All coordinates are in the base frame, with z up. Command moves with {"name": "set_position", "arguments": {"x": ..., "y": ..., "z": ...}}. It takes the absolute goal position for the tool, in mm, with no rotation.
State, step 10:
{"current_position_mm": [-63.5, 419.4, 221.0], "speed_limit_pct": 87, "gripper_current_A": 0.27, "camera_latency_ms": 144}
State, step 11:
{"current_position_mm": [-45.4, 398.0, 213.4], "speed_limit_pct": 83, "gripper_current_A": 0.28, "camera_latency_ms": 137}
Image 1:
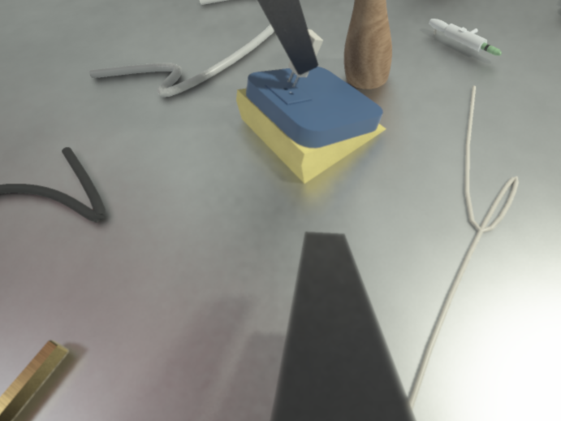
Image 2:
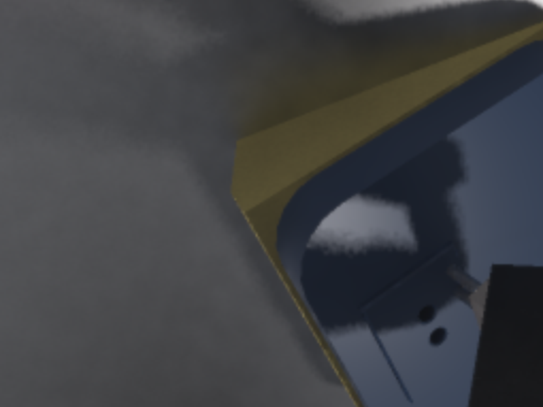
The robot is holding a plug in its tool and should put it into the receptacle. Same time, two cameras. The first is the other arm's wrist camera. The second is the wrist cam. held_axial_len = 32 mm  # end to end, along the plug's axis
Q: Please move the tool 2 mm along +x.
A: {"name": "set_position", "arguments": {"x": -43.4, "y": 398.0, "z": 213.4}}
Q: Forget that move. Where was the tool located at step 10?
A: [-63.5, 419.4, 221.0]
